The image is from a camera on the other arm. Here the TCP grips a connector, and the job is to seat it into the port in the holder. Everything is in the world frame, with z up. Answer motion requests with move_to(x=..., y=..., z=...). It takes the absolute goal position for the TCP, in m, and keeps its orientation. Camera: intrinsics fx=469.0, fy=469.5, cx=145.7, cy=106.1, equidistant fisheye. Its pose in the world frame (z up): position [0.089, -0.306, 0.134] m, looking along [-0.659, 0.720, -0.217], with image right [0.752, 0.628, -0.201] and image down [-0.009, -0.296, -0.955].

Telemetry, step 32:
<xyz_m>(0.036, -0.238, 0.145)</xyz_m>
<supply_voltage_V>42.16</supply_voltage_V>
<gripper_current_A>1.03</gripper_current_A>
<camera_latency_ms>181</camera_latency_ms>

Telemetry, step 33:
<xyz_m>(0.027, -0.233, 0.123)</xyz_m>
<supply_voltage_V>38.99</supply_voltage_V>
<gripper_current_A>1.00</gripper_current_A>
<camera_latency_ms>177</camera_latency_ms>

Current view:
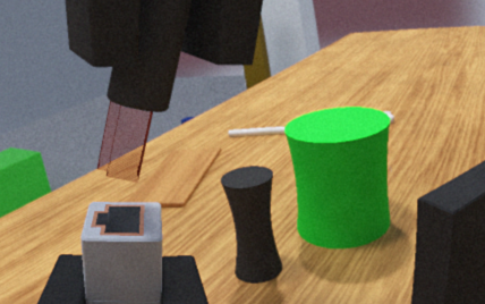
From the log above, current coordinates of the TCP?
(0.027, -0.233, 0.123)
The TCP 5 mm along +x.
move_to(x=0.032, y=-0.233, z=0.123)
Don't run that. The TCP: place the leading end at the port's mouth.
move_to(x=0.026, y=-0.236, z=0.113)
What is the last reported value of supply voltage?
38.99 V
